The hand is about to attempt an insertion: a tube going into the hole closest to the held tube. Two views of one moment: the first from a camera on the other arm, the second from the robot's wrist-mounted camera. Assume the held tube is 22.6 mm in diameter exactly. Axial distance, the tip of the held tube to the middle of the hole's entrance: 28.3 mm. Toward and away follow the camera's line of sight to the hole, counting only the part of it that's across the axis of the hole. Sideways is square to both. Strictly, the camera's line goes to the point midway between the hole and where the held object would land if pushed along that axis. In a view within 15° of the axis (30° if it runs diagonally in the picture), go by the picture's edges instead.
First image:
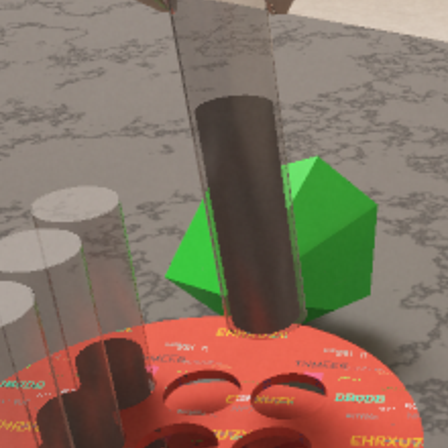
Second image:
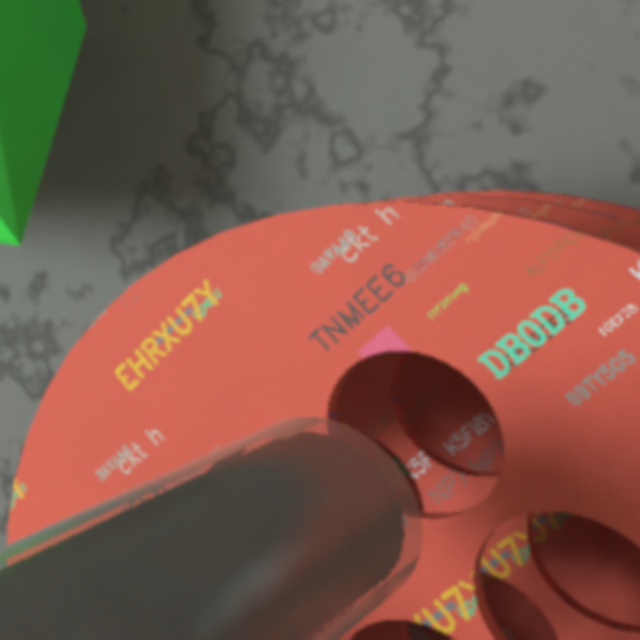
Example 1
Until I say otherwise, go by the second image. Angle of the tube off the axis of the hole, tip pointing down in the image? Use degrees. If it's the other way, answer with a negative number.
0
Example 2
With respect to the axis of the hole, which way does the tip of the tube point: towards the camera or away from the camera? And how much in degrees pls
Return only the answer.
2° towards
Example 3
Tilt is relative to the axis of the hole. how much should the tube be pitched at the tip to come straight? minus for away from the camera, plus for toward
-2°
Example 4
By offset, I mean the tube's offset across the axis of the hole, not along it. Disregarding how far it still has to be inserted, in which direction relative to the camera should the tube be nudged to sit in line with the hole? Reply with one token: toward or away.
toward
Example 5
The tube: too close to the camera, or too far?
Too far
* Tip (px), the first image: (267, 320)
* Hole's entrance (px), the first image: (288, 395)
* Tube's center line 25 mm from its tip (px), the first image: (255, 242)
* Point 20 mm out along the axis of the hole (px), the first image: (283, 340)
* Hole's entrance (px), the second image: (411, 433)
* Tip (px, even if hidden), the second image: (327, 507)
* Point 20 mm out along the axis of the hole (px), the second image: (359, 461)
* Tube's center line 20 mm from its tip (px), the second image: (253, 552)
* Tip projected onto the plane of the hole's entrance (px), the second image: (403, 462)
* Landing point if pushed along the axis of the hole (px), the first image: (275, 399)
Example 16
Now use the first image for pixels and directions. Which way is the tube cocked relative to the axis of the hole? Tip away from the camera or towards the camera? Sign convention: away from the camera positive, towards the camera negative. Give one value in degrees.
-1
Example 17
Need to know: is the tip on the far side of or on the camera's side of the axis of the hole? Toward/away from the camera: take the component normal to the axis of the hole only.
Camera's side
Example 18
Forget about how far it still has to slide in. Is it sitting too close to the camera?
Yes
